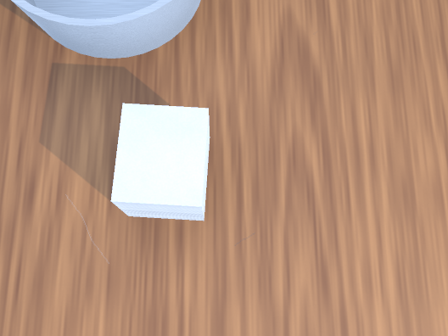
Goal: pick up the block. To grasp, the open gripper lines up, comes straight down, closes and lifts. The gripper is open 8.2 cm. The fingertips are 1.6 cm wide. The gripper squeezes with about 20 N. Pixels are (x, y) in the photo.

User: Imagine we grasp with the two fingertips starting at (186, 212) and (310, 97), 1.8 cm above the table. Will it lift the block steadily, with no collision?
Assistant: No.
